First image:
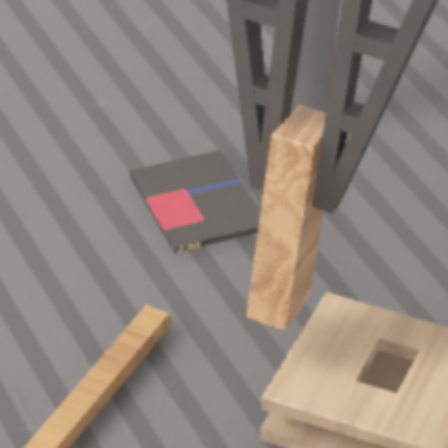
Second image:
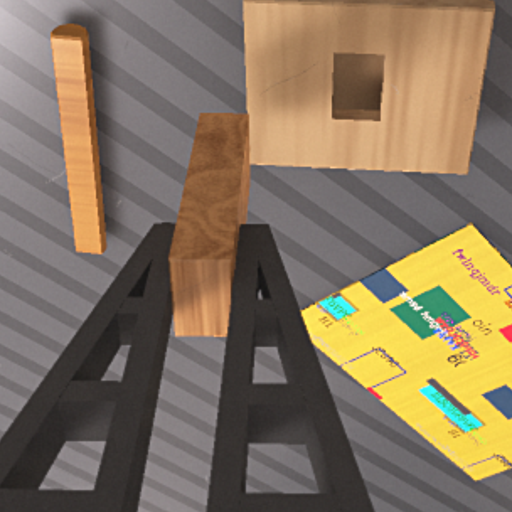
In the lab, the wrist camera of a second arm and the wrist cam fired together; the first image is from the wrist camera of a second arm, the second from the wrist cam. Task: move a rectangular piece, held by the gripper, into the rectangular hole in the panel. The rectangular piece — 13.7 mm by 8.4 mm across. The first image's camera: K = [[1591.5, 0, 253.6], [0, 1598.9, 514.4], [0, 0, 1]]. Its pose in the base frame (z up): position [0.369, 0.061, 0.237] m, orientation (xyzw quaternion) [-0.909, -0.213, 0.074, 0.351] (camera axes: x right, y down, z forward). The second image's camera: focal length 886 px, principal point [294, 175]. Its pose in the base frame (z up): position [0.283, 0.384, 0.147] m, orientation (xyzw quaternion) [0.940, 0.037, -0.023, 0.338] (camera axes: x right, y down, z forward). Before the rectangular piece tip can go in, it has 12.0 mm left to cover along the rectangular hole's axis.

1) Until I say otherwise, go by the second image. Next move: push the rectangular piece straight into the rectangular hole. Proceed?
Not yet. Tilt the rectangular piece's back end 3° to the left and 7° further from the camera, pivoting on its tip. Shift the rectangular piece 22.1 mm to the right and 7.7 mm nearer to the camera. Then slide it straight in.
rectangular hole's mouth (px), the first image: [387, 365]
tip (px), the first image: [278, 307]
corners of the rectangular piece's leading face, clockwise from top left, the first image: [271, 284], [309, 297], [284, 331], [246, 318]
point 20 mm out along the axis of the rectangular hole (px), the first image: [395, 290]
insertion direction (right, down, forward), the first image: [-0.02, 0.67, 0.74]
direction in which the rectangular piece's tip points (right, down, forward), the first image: [-0.12, 0.73, 0.67]
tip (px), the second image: [225, 146]
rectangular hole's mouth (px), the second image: [357, 87]
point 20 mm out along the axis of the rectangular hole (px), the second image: [356, 155]
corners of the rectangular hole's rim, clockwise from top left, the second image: [333, 52], [385, 54], [380, 121], [331, 119]
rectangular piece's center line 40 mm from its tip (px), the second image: [203, 294]
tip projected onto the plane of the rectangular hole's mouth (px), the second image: [234, 107]
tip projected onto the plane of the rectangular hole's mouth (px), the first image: [276, 351]
